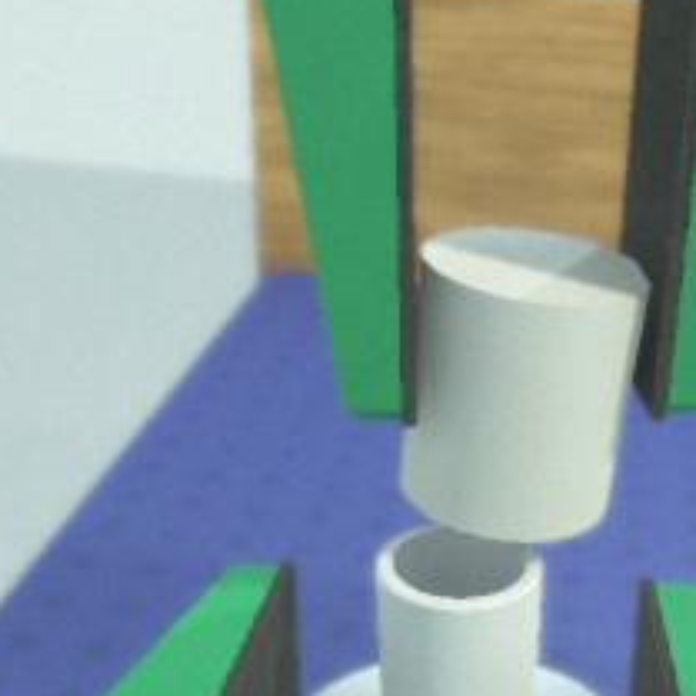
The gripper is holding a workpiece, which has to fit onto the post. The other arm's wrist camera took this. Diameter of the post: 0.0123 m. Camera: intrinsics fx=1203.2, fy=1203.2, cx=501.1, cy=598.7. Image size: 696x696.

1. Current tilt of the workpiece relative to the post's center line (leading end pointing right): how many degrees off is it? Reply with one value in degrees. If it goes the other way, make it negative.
-5.9
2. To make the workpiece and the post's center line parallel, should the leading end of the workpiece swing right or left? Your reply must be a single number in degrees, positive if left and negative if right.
-5.9
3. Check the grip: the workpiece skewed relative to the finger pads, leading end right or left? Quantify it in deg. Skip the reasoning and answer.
5.8 deg left
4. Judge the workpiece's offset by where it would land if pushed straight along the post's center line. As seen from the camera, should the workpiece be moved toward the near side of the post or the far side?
near
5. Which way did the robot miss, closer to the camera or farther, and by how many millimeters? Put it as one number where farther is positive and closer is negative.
+5 mm
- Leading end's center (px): (503, 491)
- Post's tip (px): (459, 561)
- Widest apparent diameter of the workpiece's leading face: 207 px
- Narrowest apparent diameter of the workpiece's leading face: 97 px
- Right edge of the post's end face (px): (542, 563)
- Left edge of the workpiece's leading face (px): (400, 479)
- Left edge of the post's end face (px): (376, 559)
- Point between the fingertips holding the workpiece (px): (521, 382)
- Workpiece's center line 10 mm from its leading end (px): (521, 369)
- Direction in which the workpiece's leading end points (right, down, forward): [-0.13, 0.83, 0.54]
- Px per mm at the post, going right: 13.5
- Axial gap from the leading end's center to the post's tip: 3 mm
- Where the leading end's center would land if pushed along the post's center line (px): (502, 525)
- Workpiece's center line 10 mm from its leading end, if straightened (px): (507, 369)
